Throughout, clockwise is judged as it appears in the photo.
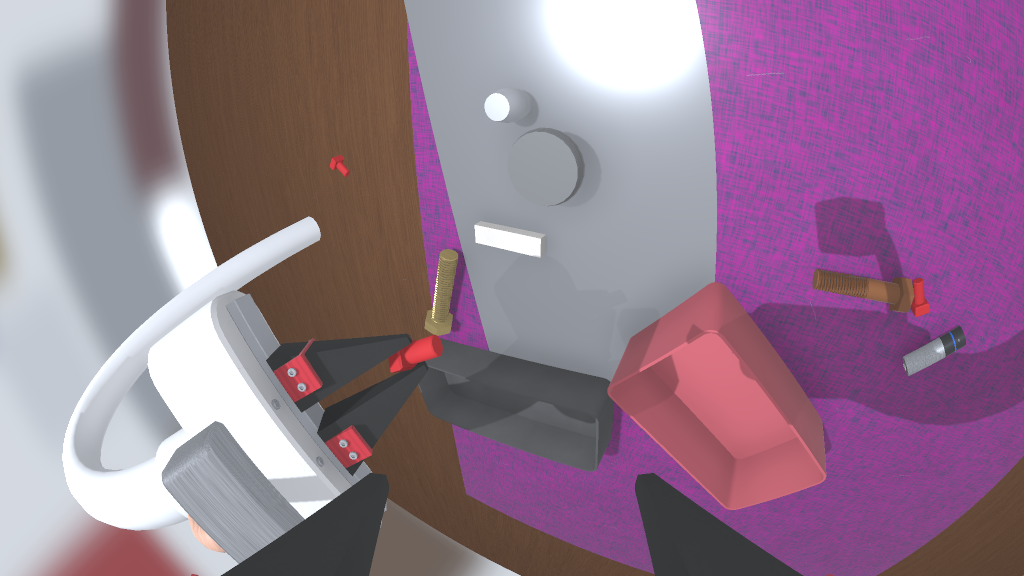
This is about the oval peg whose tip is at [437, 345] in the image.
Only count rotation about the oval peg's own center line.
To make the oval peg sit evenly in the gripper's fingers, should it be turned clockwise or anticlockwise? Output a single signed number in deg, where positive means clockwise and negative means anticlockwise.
-31.9

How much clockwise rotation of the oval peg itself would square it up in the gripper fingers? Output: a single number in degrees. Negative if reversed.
-31.9
